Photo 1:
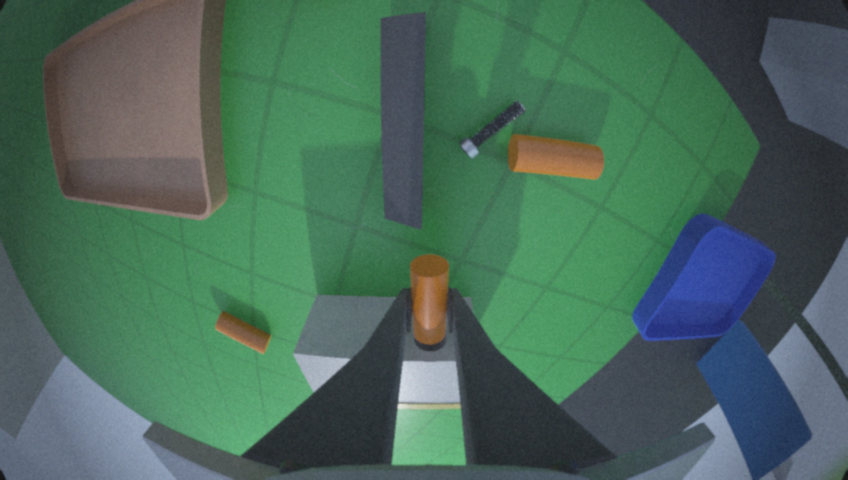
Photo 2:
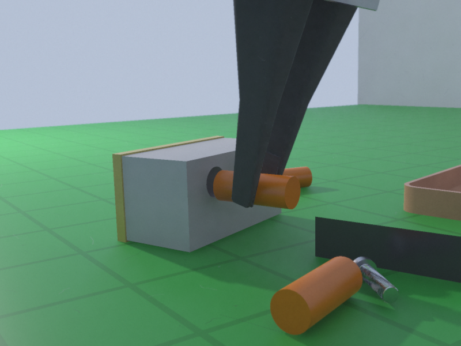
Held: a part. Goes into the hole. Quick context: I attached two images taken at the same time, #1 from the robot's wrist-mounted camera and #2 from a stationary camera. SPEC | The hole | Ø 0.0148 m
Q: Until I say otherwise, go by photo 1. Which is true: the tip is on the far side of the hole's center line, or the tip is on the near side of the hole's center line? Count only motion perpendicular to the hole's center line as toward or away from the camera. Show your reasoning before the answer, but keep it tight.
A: Photo 1: tip at (429, 332), hole at (430, 338)
Photo 2: tip at (222, 185), hole at (215, 182)
Let g be the gap along the axis, d the offset away from photo 1's camera, and s the offset to the right in photo 1
s ≈ -0.4 mm
In photo 1 it looks 3.2 mm out along the axis: 0.64 g + 0.77 d = 3.2
In photo 2 it looks 1.2 mm across the axis (down is positive): 0.97 d + 0.22 s = 1.2
Solving: g = 3.4 mm, d = 1.3 mm
Final answer: Far side
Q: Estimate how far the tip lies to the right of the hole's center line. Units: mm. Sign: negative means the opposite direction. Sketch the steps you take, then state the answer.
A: Tip at (429, 332), hole at (430, 338)
Gap along the axis ≈ 3.3 mm
Pushed straight in, it lands at (429, 336)
Its miss has a component of 0.8 px left
Scale that way ≈ 2.2 px/mm
Offset = 0.8 / 2.2 = 0.4 mm
Final answer: -0.4
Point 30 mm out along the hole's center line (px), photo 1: (430, 289)
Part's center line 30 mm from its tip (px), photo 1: (429, 280)
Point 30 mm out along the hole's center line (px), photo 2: (270, 187)
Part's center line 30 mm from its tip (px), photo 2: (277, 191)
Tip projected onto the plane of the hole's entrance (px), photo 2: (216, 184)
